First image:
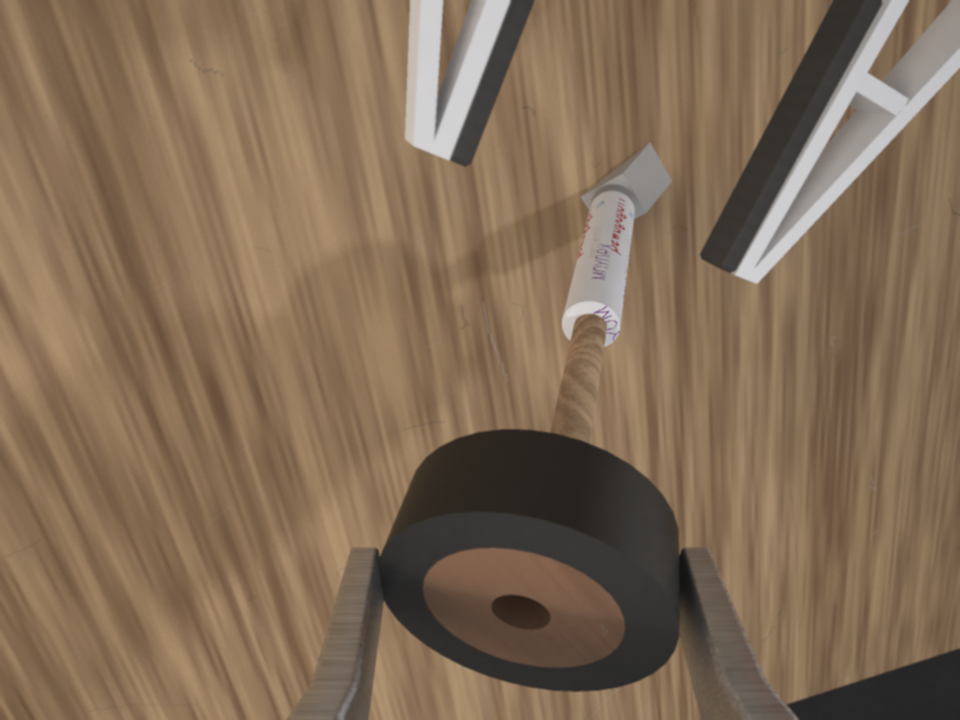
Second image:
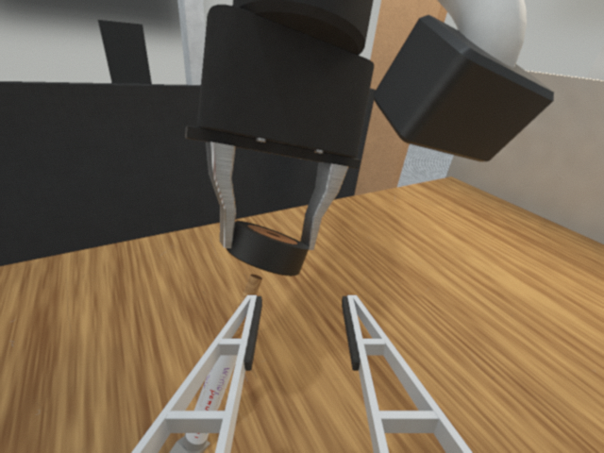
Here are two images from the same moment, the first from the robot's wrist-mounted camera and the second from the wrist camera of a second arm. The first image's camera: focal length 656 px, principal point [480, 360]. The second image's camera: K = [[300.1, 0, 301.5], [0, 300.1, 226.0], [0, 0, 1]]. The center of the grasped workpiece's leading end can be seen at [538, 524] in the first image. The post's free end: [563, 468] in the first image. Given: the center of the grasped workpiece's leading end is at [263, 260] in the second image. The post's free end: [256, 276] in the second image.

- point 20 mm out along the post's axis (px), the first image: [546, 563]
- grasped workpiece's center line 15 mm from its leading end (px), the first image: [522, 601]
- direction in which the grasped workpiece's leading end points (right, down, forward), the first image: [0.23, -0.61, 0.76]
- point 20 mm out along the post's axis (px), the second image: [268, 244]
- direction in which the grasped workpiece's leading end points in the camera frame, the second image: [-0.35, 0.93, 0.07]
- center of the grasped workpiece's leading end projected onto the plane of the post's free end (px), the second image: [257, 274]
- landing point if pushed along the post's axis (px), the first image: [546, 485]
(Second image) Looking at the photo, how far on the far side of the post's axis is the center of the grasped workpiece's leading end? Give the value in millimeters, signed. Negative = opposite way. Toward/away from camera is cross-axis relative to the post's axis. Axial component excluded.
5.9
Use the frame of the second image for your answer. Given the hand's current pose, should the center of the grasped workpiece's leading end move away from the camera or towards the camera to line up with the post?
towards
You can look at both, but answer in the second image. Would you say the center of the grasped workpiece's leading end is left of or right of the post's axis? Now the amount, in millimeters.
right, 0.3 mm
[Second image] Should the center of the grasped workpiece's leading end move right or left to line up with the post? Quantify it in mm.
left, 0.3 mm
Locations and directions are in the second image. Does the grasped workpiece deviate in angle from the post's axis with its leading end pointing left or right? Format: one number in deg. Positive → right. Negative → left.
0
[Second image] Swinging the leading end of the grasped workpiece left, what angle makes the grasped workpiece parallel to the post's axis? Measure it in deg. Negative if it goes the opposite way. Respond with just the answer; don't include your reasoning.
0
